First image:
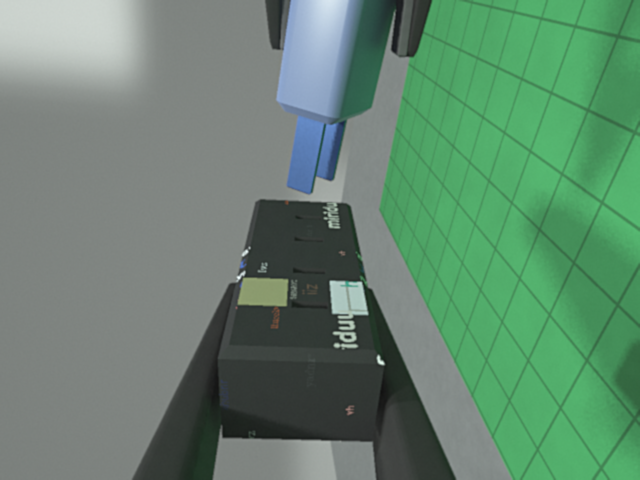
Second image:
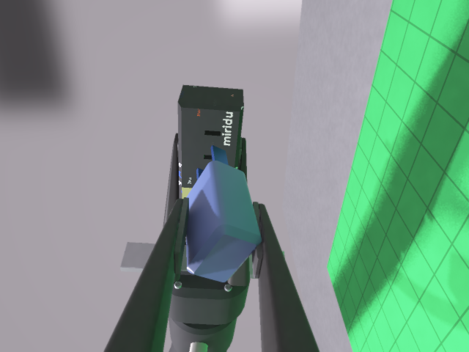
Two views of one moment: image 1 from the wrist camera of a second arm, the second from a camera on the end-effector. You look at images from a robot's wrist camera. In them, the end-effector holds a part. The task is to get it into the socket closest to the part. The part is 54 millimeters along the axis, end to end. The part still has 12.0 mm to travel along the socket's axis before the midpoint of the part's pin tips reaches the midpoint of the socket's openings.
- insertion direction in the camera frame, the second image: [0.01, -0.59, 0.81]
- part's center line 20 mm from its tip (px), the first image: (327, 101)

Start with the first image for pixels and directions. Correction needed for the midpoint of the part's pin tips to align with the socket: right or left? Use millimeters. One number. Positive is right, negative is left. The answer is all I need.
0.0
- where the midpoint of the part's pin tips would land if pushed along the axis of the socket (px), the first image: (308, 227)
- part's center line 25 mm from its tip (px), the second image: (215, 197)
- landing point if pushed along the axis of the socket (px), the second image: (212, 145)

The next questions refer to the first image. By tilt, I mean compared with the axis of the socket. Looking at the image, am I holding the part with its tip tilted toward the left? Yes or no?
Yes

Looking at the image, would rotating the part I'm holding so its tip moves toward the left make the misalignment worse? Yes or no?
Yes
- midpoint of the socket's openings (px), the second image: (212, 145)
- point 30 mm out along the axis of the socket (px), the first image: (315, 109)

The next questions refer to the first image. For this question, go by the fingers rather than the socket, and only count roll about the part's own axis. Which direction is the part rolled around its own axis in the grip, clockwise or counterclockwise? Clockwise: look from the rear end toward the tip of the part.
clockwise
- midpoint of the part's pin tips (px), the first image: (311, 183)
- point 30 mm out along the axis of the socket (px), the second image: (208, 186)

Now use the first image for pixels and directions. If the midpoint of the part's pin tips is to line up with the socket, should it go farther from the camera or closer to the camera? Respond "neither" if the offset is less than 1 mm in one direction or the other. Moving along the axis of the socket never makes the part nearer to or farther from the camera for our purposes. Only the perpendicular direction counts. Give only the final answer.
neither
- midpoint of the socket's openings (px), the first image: (308, 227)

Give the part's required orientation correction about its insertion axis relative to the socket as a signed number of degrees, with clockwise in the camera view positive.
-26.7°

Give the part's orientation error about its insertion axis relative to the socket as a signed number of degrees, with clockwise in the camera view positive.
26.7°
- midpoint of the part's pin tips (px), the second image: (210, 160)
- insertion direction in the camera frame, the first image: [-0.05, 0.88, 0.47]
